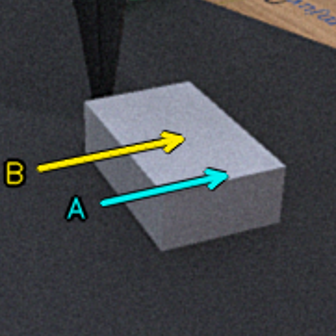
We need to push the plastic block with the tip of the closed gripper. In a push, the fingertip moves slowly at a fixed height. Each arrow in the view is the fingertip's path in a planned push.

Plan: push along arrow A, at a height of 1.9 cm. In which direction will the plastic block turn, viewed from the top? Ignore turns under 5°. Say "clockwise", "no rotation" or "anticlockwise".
anticlockwise
